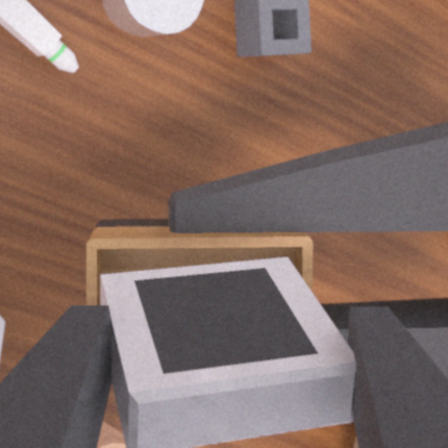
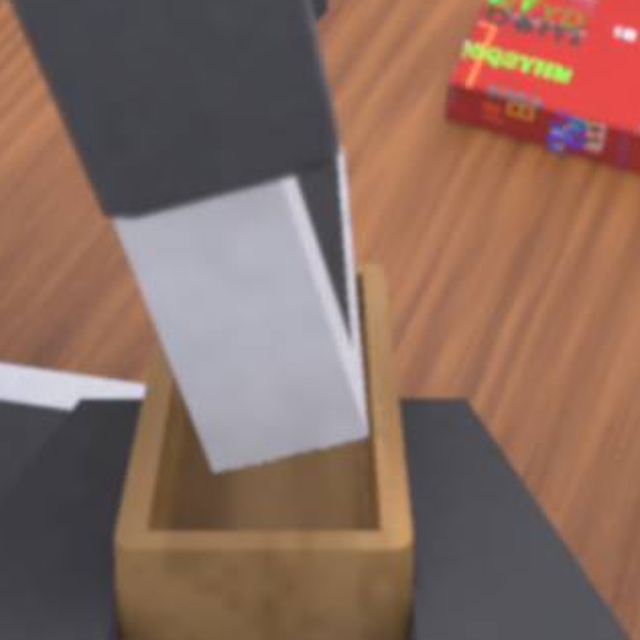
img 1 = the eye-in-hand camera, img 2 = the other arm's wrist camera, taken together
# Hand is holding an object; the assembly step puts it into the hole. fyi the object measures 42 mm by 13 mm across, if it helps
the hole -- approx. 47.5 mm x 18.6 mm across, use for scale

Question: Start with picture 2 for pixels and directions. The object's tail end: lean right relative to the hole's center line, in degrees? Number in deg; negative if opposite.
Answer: -16
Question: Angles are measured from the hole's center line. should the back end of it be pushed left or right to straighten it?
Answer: right
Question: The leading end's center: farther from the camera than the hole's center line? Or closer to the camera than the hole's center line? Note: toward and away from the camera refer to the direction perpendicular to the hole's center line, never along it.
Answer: farther
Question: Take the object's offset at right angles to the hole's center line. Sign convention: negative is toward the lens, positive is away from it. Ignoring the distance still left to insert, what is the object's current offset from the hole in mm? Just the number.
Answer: 1
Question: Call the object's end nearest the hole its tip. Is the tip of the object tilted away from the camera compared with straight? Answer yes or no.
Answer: yes
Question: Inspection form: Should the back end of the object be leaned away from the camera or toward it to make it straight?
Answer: The back end should be leaned 12° away from the camera.
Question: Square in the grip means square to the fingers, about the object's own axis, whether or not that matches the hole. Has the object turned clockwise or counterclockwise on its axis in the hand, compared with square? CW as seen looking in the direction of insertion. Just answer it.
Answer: clockwise
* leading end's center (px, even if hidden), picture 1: (194, 288)
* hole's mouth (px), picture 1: (200, 287)
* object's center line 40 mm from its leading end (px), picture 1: (246, 406)
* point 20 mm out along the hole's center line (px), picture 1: (203, 314)
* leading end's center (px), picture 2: (291, 304)
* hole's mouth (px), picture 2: (271, 381)
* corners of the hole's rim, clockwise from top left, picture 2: (191, 272), (363, 272), (381, 531), (146, 531)
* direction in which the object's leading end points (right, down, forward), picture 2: [0.26, 0.87, 0.42]
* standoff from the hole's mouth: 7 mm
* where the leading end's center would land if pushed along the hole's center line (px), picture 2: (291, 374)
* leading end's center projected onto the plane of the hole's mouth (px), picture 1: (194, 280)
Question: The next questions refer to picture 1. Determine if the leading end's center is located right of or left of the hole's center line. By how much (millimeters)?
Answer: left, 1 mm
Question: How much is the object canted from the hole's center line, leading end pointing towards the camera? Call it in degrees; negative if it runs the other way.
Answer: 17
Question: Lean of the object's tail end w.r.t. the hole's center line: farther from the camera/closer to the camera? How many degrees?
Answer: farther, 17°
